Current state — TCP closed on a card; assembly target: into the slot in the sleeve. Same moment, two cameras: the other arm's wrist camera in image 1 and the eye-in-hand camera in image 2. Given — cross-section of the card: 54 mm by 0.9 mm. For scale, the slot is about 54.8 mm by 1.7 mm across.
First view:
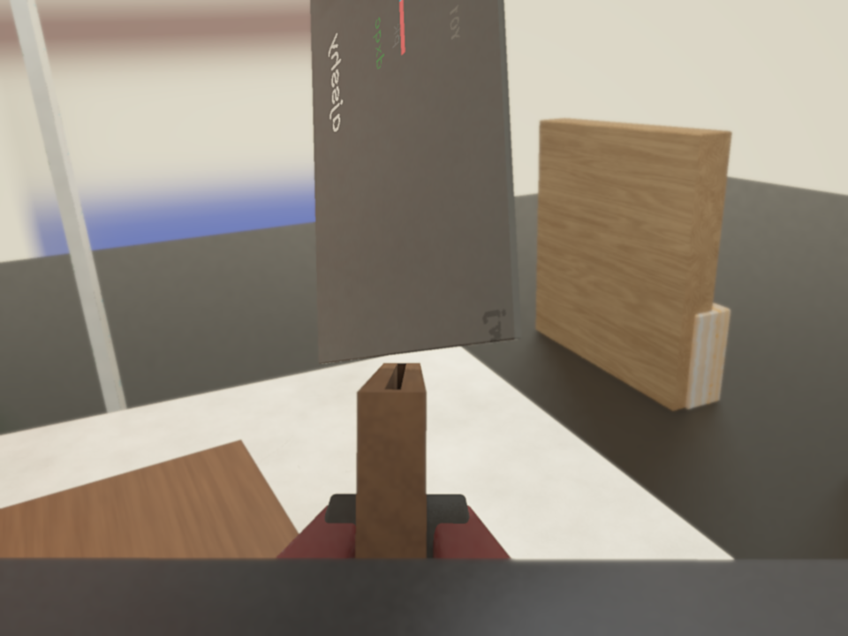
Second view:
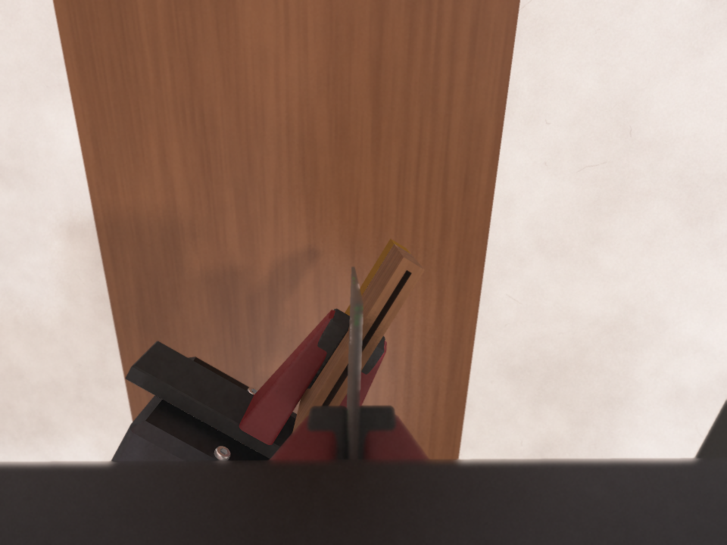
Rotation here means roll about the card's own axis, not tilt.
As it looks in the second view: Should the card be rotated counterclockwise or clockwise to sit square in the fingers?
counterclockwise
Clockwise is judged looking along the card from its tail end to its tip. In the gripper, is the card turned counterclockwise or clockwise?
clockwise
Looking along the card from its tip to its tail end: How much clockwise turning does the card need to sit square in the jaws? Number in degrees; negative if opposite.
2
